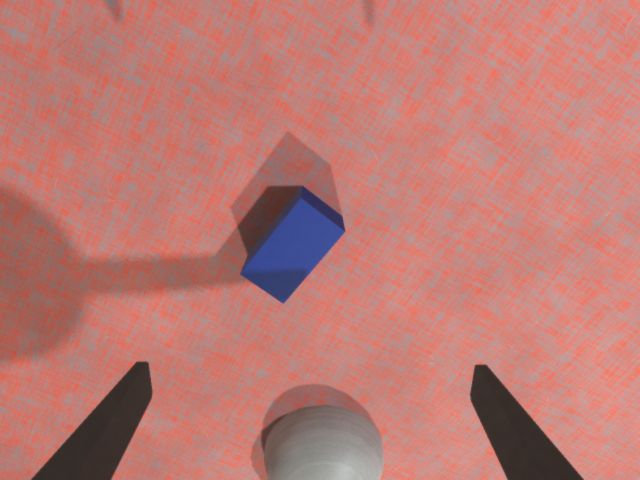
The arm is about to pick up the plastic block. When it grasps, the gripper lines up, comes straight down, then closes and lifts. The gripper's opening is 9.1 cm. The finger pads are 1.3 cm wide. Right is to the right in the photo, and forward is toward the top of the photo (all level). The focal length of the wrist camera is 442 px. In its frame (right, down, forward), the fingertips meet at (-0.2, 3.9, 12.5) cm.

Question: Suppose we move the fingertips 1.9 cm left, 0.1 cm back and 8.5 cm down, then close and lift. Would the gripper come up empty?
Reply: No

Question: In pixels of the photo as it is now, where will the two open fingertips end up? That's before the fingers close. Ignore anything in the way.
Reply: (175, 261) and (371, 264)
